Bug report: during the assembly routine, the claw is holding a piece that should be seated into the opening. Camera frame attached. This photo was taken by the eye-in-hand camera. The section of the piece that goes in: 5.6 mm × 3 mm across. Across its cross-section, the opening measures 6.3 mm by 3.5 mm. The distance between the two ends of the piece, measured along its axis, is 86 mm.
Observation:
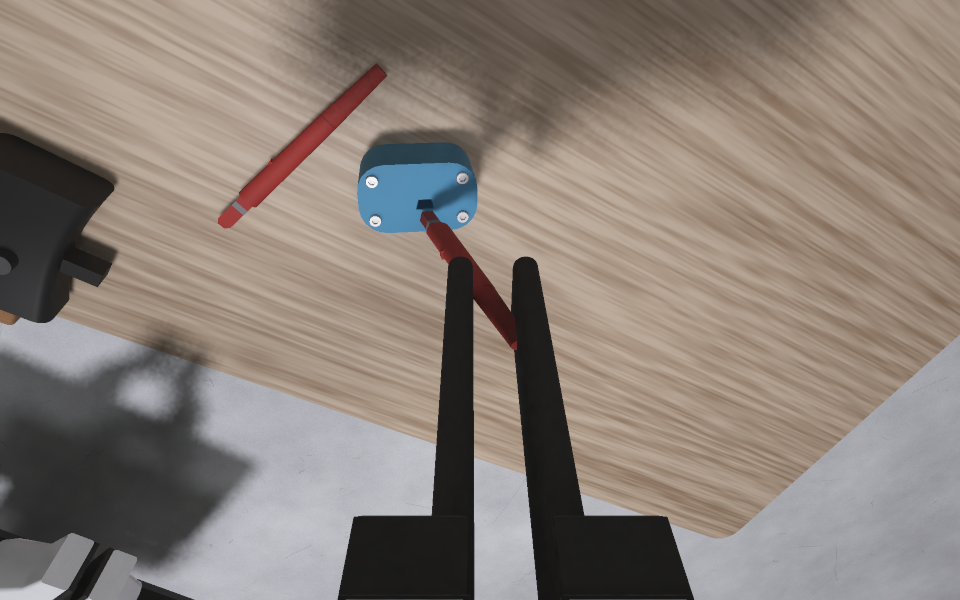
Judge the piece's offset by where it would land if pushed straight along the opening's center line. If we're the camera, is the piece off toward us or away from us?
away from us

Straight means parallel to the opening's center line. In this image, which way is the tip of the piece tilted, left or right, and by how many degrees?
Left, 13 degrees

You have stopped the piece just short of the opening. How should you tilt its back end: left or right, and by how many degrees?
Left, 13°

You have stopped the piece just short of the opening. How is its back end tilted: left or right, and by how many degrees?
Right, 13°
